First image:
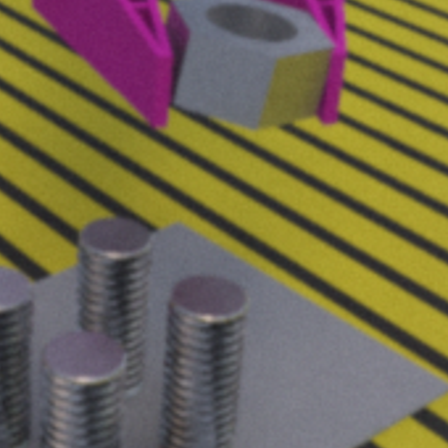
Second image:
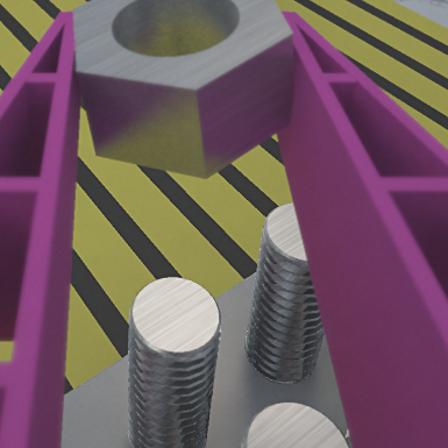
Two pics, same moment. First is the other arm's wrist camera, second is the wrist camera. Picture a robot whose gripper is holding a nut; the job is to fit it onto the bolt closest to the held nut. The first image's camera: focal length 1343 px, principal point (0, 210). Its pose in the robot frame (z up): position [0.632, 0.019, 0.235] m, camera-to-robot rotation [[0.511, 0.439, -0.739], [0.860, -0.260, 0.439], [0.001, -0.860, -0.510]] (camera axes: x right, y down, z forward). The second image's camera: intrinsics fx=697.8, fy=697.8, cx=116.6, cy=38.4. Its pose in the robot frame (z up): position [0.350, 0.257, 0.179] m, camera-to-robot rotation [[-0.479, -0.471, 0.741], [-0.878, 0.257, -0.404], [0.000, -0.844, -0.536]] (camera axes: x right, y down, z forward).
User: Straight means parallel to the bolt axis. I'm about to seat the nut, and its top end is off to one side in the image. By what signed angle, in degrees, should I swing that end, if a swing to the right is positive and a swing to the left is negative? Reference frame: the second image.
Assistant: 8.7°

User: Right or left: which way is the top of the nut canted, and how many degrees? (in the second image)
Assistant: Left, 8.7 degrees

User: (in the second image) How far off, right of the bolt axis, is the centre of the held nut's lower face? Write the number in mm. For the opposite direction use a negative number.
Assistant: -1

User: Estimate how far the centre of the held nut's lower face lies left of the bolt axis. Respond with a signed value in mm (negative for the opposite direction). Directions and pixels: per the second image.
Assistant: 1

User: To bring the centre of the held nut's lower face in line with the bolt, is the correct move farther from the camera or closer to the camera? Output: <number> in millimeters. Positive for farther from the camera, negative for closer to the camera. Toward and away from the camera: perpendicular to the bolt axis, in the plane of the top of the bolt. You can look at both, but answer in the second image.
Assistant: -1
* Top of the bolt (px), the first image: (209, 295)
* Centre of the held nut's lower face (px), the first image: (232, 93)
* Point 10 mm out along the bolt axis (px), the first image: (212, 260)
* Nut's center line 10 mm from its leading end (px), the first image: (243, 52)
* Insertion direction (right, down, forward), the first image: [0.00, 0.86, 0.51]
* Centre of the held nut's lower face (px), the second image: (185, 104)
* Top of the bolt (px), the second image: (175, 312)
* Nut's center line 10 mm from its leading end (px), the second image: (179, 56)
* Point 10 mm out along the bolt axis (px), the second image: (177, 281)
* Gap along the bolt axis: 55 mm
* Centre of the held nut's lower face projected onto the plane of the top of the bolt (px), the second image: (172, 309)
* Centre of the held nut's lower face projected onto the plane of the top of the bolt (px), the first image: (212, 297)
